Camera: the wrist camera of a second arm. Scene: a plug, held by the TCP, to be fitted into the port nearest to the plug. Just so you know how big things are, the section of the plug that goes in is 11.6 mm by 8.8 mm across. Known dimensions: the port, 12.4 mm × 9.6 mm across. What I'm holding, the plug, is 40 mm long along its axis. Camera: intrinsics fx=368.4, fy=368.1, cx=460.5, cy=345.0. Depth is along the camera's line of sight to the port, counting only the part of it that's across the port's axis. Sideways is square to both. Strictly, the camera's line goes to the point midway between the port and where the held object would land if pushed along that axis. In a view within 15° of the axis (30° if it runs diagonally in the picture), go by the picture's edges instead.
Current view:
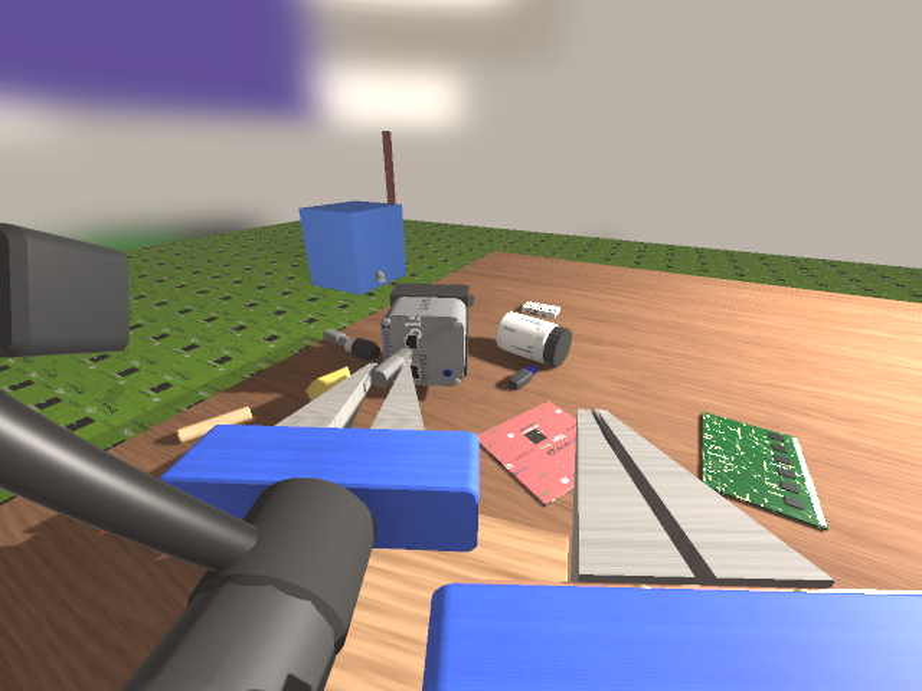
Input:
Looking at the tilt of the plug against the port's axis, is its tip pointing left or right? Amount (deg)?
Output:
18° right

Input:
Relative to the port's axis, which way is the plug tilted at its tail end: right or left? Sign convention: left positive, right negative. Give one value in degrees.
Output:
+18

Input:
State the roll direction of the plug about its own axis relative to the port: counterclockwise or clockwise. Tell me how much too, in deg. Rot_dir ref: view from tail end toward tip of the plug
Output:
1° counterclockwise
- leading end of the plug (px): (407, 355)
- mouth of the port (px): (412, 342)
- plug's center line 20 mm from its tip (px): (394, 366)
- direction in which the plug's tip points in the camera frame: [0.36, -0.38, 0.85]
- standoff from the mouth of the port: 22.6 mm
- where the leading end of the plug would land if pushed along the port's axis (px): (412, 341)
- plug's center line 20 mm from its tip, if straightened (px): (402, 368)
